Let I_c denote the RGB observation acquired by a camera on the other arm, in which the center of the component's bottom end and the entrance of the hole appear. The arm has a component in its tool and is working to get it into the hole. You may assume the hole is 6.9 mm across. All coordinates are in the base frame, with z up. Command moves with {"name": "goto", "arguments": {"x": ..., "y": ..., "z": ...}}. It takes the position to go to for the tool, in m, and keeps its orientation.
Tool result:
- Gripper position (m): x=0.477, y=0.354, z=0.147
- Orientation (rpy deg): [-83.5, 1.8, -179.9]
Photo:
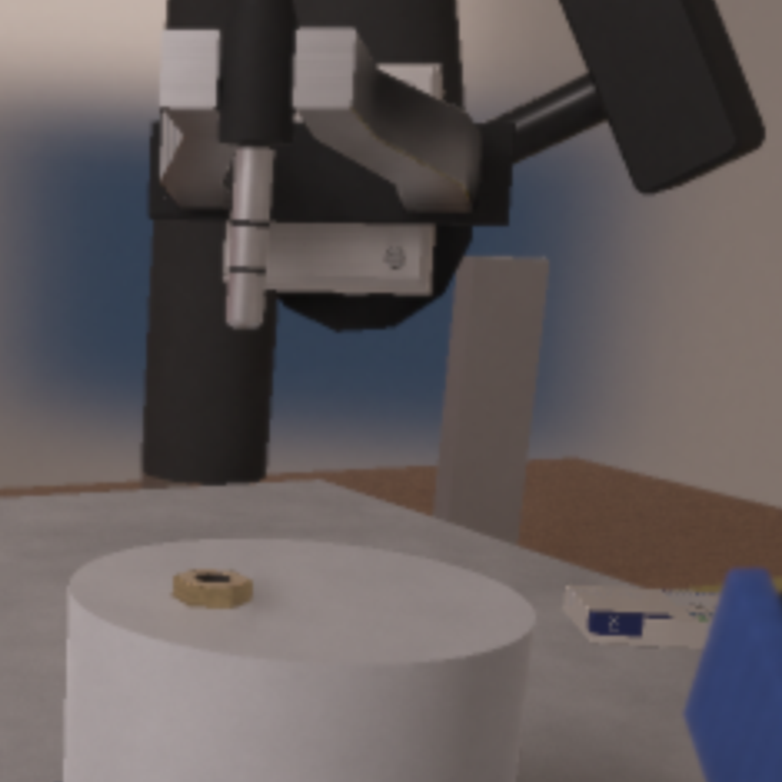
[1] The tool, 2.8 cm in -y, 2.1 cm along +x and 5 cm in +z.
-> {"name": "goto", "arguments": {"x": 0.498, "y": 0.326, "z": 0.197}}
